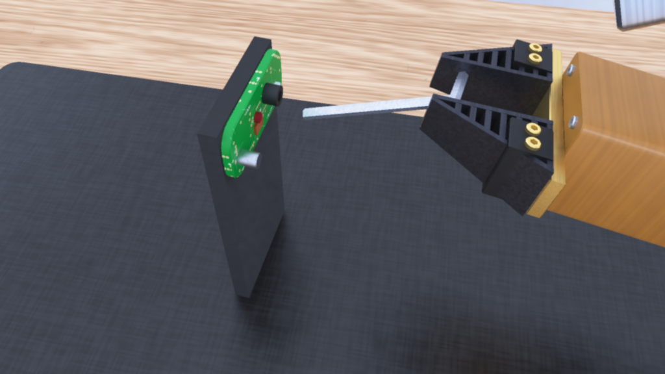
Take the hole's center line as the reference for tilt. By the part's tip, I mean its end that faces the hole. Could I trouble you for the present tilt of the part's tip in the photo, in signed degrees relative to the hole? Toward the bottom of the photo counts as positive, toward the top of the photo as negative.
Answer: +15.1°

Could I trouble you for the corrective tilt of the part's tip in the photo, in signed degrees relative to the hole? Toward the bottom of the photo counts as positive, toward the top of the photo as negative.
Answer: -15.1°

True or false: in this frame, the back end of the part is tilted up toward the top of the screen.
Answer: True

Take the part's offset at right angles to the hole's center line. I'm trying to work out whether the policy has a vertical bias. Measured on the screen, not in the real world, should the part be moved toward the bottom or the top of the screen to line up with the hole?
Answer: Top

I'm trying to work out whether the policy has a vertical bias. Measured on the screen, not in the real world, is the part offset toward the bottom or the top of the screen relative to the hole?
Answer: Bottom

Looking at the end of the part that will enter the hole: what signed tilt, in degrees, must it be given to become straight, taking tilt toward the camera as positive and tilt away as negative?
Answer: 14.9°

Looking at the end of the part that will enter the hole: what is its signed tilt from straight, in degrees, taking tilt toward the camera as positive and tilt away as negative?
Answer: -14.9°

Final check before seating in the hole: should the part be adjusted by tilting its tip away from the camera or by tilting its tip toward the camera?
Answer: It should be adjusted by tilting its tip 14.9° toward the camera.
